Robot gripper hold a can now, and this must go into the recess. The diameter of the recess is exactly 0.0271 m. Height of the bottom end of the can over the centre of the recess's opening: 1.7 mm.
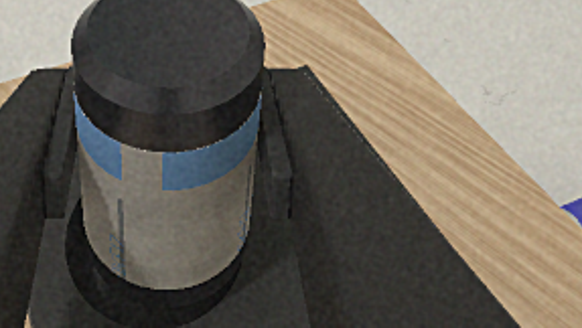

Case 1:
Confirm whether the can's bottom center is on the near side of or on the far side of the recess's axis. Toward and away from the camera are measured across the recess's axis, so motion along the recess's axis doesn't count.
Near side

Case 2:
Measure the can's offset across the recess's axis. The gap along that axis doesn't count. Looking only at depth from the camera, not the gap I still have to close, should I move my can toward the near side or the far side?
Toward the far side.

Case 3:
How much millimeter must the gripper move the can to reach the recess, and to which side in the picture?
1.8 mm to the left

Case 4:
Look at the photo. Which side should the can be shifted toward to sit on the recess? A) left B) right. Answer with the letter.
A
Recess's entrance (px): [154, 235]
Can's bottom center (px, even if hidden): [166, 232]
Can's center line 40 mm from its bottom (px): [168, 29]
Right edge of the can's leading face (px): [233, 231]
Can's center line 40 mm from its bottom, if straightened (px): [166, 33]
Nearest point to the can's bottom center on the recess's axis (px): [154, 228]
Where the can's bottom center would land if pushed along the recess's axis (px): [166, 239]
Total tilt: 1°
